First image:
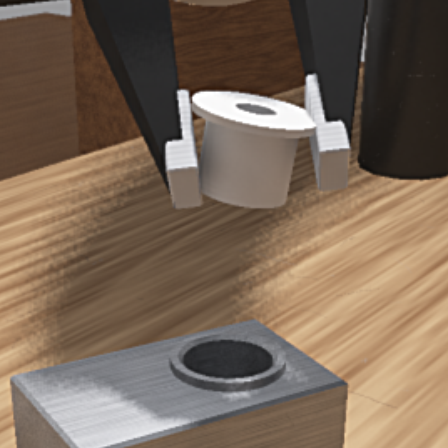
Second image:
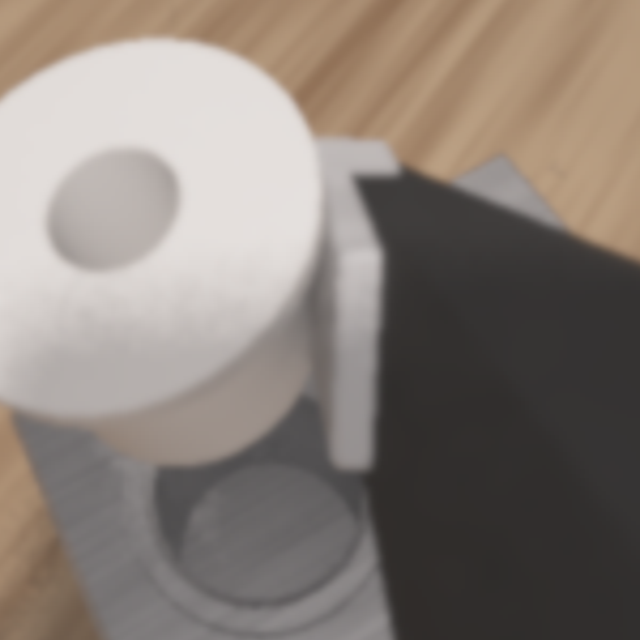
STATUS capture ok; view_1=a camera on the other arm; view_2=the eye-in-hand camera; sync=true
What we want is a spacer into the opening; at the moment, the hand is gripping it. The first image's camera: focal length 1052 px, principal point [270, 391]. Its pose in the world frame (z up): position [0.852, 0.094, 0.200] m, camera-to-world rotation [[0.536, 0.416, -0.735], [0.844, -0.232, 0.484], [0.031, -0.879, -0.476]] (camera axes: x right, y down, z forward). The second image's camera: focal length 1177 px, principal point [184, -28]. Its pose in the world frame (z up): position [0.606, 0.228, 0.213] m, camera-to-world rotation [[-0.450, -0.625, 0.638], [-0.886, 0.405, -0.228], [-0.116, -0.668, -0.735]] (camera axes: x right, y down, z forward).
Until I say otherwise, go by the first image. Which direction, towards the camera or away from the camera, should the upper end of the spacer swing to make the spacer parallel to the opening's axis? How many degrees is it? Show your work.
If it were straight, the spacer would be seen about 72° from end-on
It's seen about 73° from end-on
Its upper end leans 73 - 72 = 1° away from the camera, so its leading end points towards the camera
Answer: 1° towards
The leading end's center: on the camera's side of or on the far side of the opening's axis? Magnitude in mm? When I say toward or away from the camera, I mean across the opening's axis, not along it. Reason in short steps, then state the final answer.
The first image: leading end at [241, 192], opening at [228, 355]
The second image: leading end at [188, 330], opening at [256, 481]
Let g be the gap along the axis, d the offset away from the first image's camera, and s the offset to the right in the first image
s ≈ 2.5 mm
In the first image it looks 38.4 mm out along the axis: 0.89 g + 0.45 d = 38.4
In the second image it looks 12.0 mm out along the axis: 0.33 g - 0.92 d + 0.22 s = 12.0
Solving: g = 41.8 mm, d = 2.6 mm
Answer: 2.6 mm to the far side
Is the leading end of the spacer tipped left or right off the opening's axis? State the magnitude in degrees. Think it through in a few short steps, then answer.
Leading end at [241, 192]
10 mm back along its center line: [248, 150]
If it were straight, that would be at [241, 150]
The difference has a component of 6.8 px right
At about 4.36 px/mm, that's 6.8 / 4.36 = 1.6 mm
Its upper end leans asin(1.6 / 10) = 9° that way, so its leading end points left
Answer: 9° left
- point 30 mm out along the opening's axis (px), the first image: [229, 242]
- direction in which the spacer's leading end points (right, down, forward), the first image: [-0.19, 0.87, 0.46]
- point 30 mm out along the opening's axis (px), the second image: [233, 363]
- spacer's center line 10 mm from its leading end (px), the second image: [152, 272]
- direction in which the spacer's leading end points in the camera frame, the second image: [0.27, 0.65, 0.71]
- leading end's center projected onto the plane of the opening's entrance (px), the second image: [232, 503]
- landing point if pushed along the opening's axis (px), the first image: [238, 351]
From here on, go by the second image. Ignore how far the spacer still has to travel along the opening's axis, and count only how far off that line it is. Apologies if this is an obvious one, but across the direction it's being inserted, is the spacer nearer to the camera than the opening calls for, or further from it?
nearer
